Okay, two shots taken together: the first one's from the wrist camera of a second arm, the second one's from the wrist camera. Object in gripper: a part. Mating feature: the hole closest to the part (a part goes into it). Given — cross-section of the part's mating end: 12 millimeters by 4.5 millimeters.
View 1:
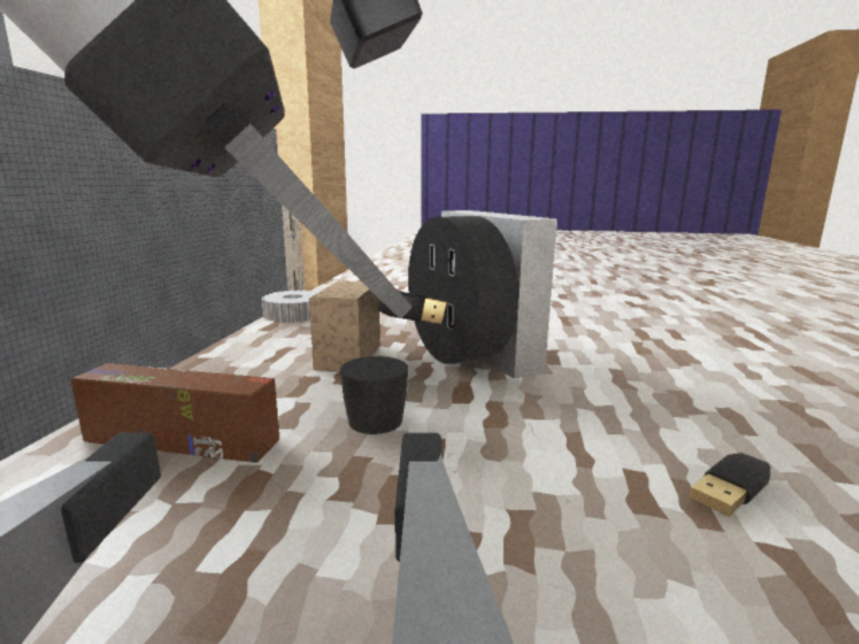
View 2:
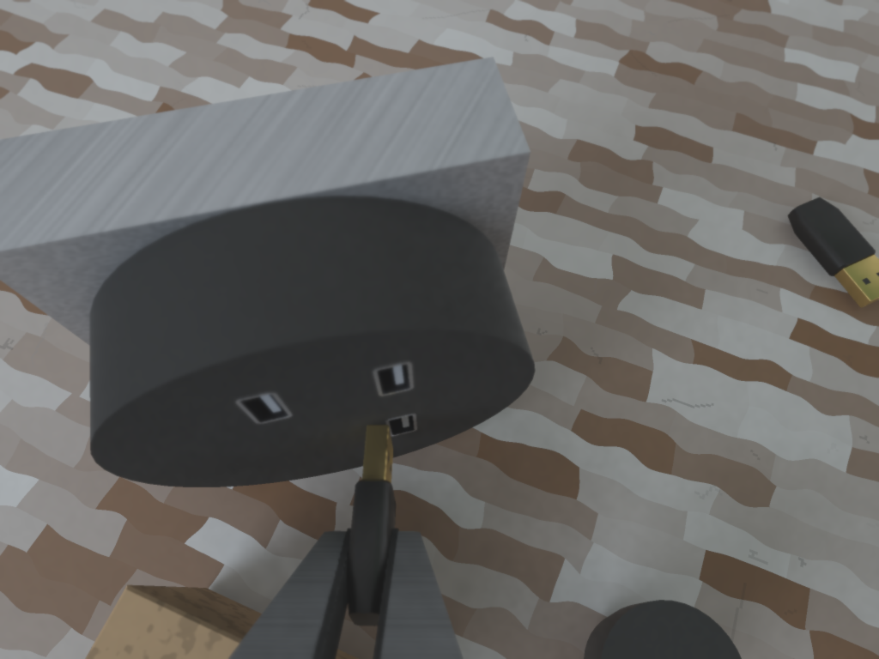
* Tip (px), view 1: [443, 312]
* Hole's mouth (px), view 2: [402, 425]
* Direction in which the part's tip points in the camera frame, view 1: [0.95, 0.16, 0.28]
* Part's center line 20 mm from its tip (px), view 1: [407, 306]

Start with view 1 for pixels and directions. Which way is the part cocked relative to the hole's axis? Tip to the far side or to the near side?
Near side

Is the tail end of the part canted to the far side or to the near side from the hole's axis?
Far side
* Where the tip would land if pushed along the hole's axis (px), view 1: [446, 311]
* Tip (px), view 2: [380, 437]

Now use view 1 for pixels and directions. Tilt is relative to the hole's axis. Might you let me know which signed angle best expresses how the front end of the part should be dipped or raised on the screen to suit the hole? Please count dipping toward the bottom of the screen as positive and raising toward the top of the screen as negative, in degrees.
-17°

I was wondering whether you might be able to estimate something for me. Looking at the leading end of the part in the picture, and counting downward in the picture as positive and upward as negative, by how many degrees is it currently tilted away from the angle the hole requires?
+17°

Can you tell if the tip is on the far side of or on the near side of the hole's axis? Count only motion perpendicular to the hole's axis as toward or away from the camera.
Far side

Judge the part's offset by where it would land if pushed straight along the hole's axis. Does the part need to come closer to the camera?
Yes.

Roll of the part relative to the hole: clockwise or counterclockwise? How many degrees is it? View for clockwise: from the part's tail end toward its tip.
0°
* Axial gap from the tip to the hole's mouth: 1.9 mm
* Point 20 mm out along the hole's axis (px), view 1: [417, 321]
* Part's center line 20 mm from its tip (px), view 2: [373, 533]
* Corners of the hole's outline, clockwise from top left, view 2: [388, 420], [412, 414], [414, 430], [392, 435]
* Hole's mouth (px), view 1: [450, 316]
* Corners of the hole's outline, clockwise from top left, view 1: [448, 304], [453, 306], [452, 329], [448, 326]
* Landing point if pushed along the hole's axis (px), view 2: [378, 429]

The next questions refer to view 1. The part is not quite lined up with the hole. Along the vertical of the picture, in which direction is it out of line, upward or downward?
Upward

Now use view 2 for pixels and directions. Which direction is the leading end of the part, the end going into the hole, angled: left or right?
right

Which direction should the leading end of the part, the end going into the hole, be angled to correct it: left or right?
left
